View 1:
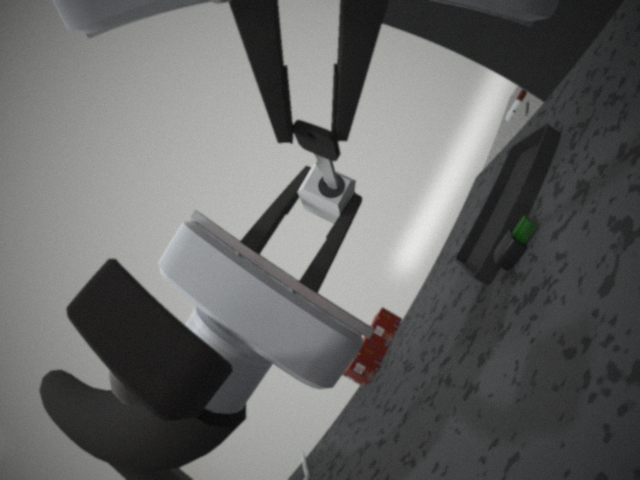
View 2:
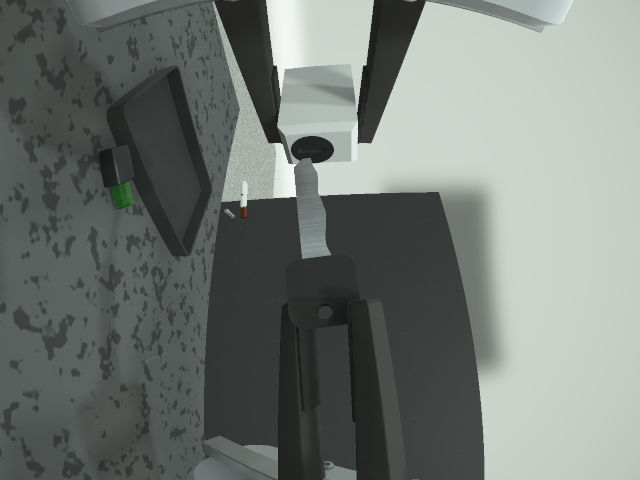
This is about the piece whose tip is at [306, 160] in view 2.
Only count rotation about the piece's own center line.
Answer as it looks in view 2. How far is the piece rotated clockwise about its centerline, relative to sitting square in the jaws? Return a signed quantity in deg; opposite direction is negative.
32
